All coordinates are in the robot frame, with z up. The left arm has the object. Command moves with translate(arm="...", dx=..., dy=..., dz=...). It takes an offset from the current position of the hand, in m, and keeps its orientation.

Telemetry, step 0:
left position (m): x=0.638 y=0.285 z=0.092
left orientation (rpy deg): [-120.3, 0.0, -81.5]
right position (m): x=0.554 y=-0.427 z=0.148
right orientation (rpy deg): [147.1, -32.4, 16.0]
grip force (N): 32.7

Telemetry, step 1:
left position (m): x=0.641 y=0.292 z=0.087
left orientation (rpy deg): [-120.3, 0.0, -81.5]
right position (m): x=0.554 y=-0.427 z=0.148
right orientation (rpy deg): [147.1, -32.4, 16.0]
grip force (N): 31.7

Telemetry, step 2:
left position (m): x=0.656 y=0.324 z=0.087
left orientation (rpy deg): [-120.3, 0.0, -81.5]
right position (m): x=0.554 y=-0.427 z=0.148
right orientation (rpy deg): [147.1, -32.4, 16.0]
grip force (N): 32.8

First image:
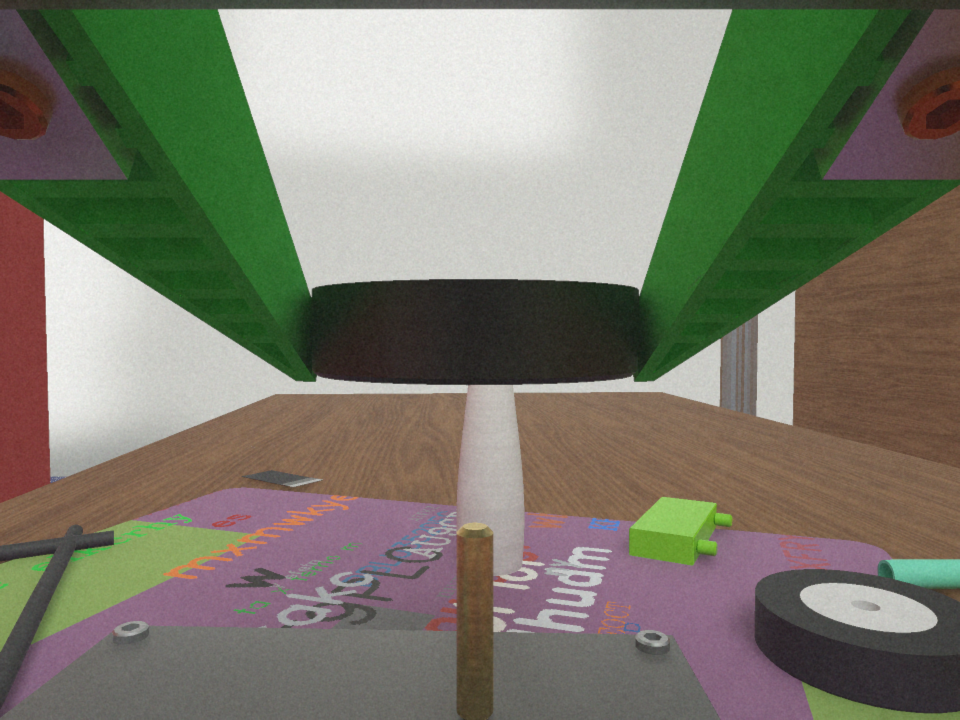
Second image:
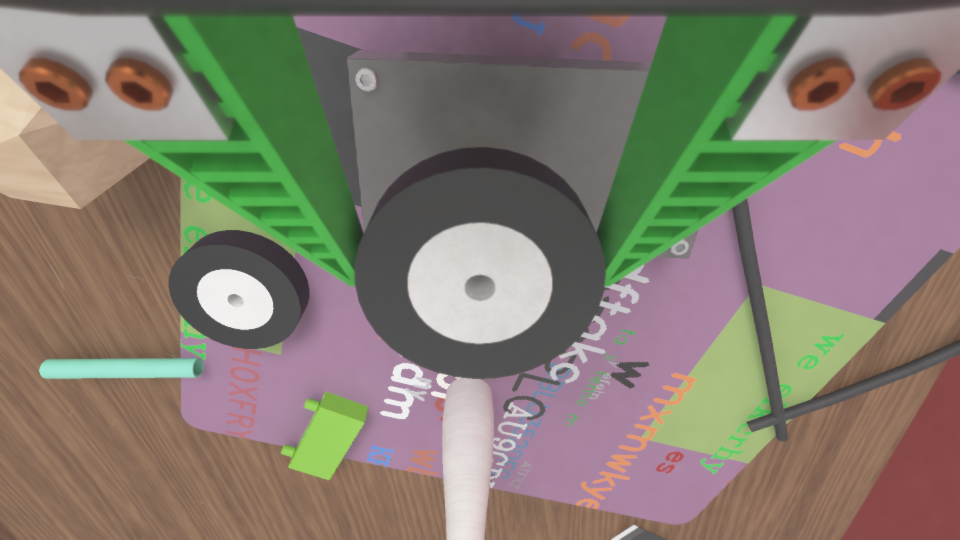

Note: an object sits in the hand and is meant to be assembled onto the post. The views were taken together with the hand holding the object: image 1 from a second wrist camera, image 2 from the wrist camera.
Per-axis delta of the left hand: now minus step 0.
x=0.018 y=0.039 z=-0.005
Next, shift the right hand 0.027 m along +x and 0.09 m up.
translate(arm="right", dx=0.027, dy=0.000, dz=0.090)
